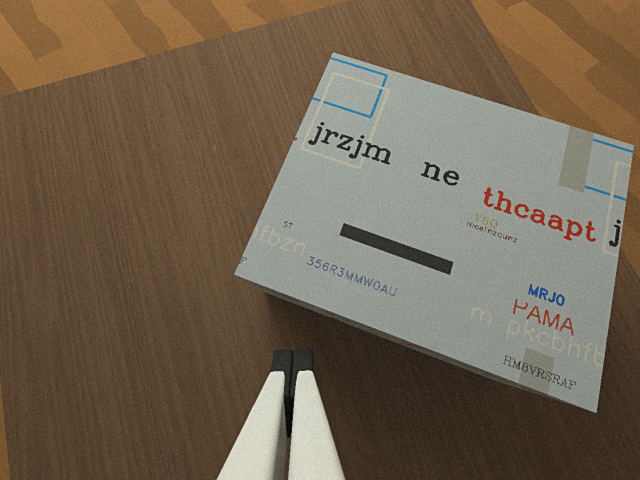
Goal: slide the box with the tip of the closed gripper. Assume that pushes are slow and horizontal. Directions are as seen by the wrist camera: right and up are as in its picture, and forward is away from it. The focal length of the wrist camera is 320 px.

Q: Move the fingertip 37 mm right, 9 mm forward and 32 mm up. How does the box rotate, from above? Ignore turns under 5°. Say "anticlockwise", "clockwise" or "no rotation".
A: no rotation

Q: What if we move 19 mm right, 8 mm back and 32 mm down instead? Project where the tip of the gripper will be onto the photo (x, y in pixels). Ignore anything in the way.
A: [343, 461]

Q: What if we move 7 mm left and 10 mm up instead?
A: [277, 343]

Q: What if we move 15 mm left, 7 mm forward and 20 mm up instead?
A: [260, 313]
